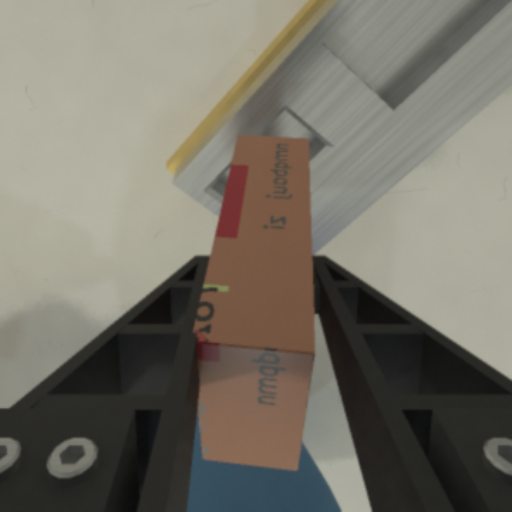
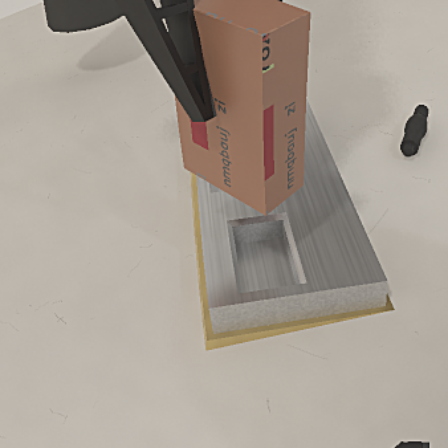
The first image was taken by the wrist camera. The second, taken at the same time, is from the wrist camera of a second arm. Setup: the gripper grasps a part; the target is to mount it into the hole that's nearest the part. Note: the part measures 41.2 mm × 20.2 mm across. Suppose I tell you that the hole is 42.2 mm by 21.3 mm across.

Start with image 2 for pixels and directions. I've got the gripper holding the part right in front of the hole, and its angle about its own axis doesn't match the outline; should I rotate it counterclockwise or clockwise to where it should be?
Rotate it 40° clockwise.
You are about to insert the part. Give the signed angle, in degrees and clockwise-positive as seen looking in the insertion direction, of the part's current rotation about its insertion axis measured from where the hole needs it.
-40°
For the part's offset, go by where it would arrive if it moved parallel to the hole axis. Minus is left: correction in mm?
6 mm
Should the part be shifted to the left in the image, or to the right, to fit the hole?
It should be shifted to the right.
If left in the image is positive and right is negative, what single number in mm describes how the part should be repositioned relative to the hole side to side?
-6 mm
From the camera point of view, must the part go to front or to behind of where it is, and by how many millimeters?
To front, 5 mm
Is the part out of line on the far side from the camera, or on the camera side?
On the far side from the camera, 5 mm.
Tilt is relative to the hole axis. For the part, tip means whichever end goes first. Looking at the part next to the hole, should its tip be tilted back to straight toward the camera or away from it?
Its tip should be tilted back toward the camera.
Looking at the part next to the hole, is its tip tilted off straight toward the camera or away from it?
Its tip is tilted off away from the camera.
